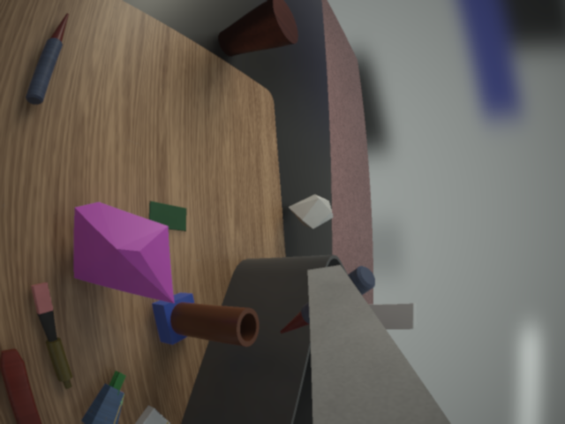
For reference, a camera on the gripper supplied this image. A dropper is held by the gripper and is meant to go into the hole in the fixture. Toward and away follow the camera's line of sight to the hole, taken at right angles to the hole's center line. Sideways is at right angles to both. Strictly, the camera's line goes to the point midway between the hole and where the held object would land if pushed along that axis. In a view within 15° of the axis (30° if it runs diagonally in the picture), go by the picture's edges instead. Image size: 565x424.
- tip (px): (281, 332)
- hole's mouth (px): (248, 327)
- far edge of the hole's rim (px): (256, 328)
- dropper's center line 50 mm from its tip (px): (355, 284)
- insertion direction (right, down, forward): [-0.88, 0.10, 0.46]
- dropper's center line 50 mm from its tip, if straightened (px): (387, 336)
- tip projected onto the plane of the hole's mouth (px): (247, 328)
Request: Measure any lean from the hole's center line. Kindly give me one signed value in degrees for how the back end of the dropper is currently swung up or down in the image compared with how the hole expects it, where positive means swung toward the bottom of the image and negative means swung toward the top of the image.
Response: -23°
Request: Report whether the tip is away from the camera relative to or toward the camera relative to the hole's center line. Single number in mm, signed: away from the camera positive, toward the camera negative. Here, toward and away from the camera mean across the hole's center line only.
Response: -0.7
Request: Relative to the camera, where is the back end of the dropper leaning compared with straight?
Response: Toward the camera
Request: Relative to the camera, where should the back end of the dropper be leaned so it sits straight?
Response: Away from the camera
